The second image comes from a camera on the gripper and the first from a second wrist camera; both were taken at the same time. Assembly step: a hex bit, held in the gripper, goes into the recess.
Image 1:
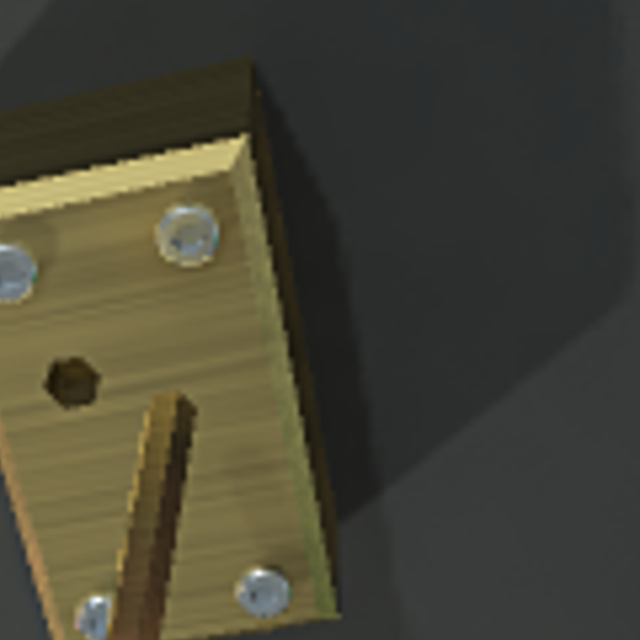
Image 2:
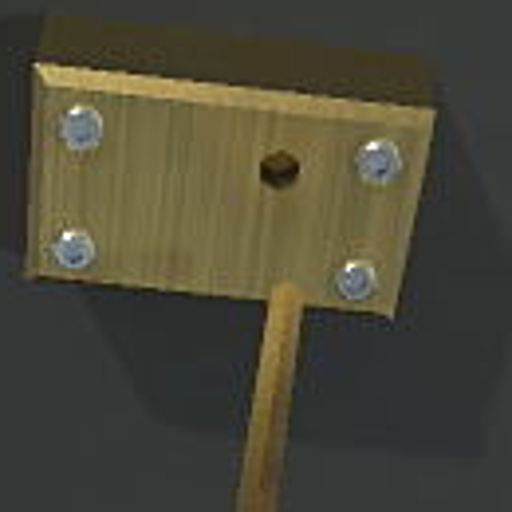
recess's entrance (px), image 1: (72, 383)
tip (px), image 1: (171, 410)
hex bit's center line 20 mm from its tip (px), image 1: (142, 581)
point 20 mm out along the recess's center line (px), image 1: (50, 518)
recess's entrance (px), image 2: (279, 170)
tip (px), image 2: (287, 297)
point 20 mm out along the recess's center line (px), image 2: (282, 257)
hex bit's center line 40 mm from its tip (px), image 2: (259, 483)
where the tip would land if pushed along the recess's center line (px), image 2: (285, 249)
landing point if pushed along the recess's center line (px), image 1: (178, 339)

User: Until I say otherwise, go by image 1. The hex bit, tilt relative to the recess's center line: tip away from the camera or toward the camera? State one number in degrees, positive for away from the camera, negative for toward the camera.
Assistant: -6

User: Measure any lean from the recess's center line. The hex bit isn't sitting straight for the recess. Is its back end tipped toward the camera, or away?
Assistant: Away

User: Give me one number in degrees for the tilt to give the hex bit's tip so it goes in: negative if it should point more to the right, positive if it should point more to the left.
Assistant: +2°

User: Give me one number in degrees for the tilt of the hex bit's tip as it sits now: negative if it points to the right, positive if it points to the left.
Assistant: -2°

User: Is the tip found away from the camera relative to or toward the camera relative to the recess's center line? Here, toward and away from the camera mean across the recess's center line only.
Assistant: toward

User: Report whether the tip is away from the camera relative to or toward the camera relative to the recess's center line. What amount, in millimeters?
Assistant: toward, 5.0 mm

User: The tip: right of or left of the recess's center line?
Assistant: right

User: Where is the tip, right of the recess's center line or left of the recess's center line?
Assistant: right

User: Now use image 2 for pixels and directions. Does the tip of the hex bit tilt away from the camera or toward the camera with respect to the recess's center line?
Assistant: away
